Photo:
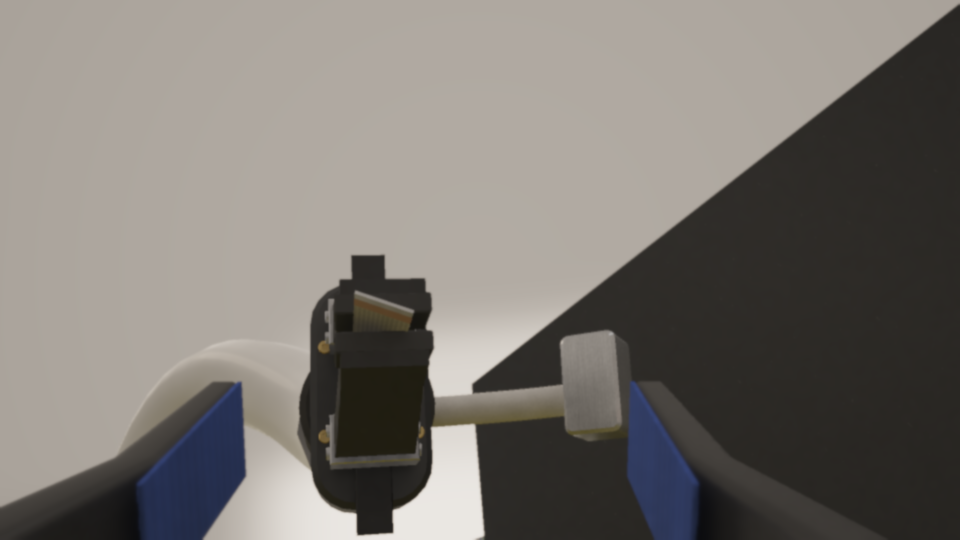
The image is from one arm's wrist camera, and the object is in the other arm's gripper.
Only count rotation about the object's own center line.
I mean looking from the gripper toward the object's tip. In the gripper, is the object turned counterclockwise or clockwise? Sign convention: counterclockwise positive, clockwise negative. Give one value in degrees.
20.8

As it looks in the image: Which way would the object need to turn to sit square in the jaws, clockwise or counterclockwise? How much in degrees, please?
Counterclockwise, 20.8 degrees

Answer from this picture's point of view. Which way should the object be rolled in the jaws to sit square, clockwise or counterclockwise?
Counterclockwise
